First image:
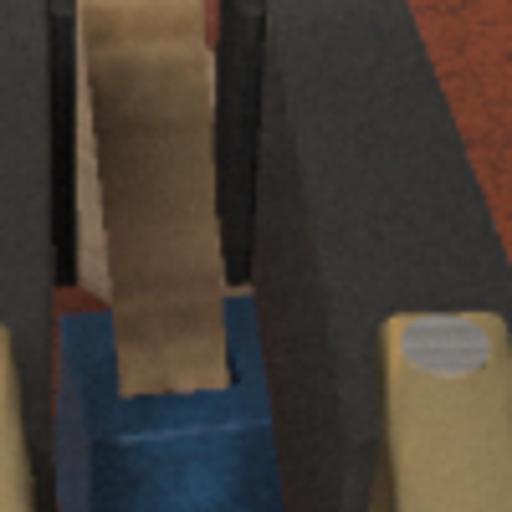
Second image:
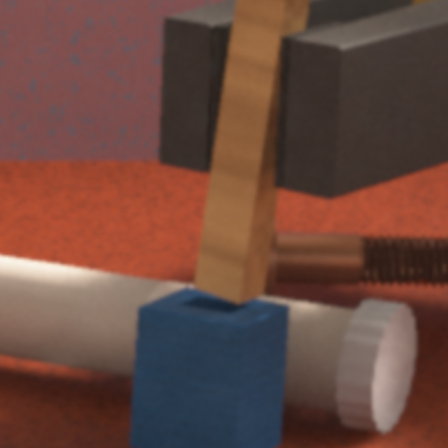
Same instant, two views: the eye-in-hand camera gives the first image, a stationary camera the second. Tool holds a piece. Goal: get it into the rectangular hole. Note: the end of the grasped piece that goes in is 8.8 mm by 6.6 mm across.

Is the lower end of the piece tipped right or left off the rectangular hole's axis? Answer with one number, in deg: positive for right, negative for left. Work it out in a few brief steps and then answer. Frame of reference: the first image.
Lower end at (172, 365)
30 mm back along its center line: (147, 72)
If it were straight, that would be at (187, 71)
The difference has a component of 39.5 px left
At about 13.32 px/mm, that's 39.5 / 13.32 = 3.0 mm
Its upper end leans asin(3.0 / 30) = 6° that way, so its lower end points right
Answer: 6
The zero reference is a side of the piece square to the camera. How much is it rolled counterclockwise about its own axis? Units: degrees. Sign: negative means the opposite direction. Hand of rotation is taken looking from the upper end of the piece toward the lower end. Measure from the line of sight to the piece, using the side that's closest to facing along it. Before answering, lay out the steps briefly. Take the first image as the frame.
Across its lower end, its midline runs from (120, 369) to (224, 360)
Square to the camera, that would run from (120, 369) to (224, 360)
So it's rolled about 0°
Answer: 0
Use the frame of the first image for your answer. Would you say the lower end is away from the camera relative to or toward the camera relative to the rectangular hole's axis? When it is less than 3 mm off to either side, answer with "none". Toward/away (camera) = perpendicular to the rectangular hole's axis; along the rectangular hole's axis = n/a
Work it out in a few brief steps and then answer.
The first image: lower end at (172, 365), rectangular hole at (181, 363)
The second image: lower end at (228, 292), rectangular hole at (214, 304)
Let g be the gap along the axis, d the offset away from the first image's camera, and s the offset to the right in the first image
s ≈ -0.7 mm
In the first image it looks -0.2 mm out along the axis: 0.73 g + 0.68 d = -0.2
In the second image it looks 2.2 mm out along the axis: 0.97 g - 0.19 d + 0.16 s = 2.2
Solving: g = 1.9 mm, d = -2.4 mm
Answer: none
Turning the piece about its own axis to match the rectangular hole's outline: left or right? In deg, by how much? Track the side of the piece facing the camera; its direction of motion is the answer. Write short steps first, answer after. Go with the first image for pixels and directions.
Across its lower end, its midline runs from (120, 369) to (224, 360)
Matched to the rectangular hole, that would run from (120, 374) to (223, 355)
So it's rolled about 9° left
Answer: 9° right
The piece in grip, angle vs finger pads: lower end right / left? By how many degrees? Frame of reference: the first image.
5° right
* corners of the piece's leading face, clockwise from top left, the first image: (118, 343), (221, 334), (227, 387), (121, 396)
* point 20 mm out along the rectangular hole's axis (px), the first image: (191, 178)
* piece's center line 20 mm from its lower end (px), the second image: (246, 171)
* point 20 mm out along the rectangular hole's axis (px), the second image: (222, 181)
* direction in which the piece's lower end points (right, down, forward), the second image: [-0.09, 0.92, 0.38]
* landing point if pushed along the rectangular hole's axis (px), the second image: (227, 303)
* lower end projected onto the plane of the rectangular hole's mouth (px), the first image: (171, 381)
